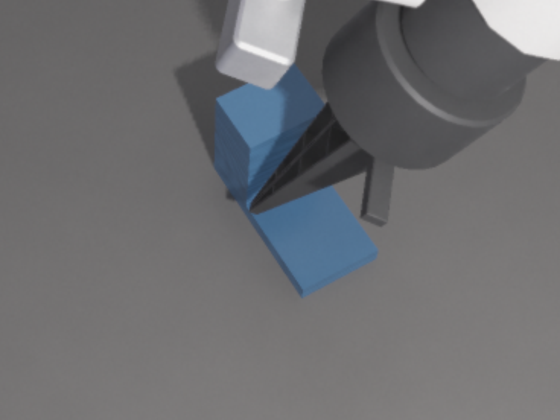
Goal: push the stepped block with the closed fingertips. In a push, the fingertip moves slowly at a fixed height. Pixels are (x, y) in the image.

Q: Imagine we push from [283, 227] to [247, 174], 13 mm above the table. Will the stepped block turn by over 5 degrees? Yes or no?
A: Yes
